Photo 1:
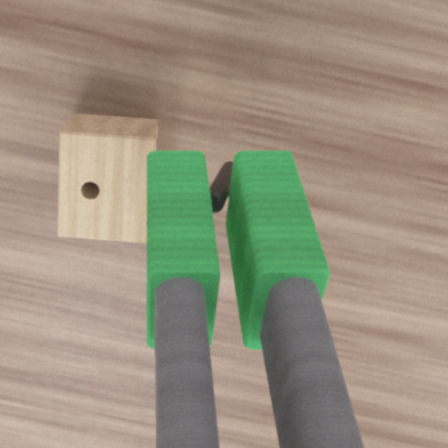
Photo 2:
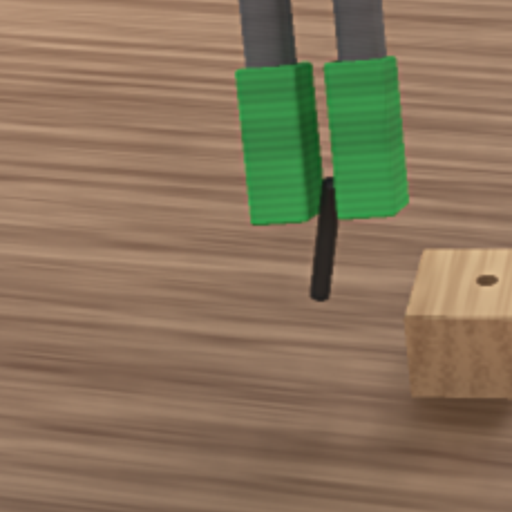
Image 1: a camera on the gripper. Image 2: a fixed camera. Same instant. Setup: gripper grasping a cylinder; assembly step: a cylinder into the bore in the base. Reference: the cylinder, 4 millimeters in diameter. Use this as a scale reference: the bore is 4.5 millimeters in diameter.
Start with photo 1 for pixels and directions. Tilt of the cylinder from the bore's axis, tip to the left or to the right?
right

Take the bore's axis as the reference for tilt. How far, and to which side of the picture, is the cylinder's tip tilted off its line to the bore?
12.4° to the right

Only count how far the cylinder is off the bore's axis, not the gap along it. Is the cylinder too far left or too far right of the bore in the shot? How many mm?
Right, 32 mm

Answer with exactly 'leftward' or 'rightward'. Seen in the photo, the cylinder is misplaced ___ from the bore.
rightward

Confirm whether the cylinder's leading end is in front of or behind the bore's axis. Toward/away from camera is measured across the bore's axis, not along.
in front

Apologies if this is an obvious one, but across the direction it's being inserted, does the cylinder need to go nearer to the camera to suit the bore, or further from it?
further

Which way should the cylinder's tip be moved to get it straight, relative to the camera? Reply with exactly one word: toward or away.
toward

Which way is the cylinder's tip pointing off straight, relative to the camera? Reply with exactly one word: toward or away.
away

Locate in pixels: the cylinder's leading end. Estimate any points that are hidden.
x=230, y=169

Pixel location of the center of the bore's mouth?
x=90, y=190

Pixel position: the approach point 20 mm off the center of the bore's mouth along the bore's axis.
x=76, y=225

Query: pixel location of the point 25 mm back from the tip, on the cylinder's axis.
x=215, y=199

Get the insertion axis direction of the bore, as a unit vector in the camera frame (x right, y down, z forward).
[0.05, -0.30, 0.95]

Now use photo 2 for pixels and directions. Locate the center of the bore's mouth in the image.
x=486, y=280

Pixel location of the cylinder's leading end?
x=319, y=297

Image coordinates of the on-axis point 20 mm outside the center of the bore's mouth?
x=481, y=190

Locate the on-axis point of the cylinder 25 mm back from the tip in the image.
x=331, y=191

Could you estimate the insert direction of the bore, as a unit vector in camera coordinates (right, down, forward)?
[0.04, 0.84, 0.55]

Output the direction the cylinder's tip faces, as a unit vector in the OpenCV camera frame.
[-0.17, 0.77, 0.61]

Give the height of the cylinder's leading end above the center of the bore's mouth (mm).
0 mm

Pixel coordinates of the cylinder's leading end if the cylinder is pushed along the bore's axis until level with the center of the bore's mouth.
x=319, y=299

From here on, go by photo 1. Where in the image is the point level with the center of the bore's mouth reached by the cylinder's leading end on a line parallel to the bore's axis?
x=230, y=168
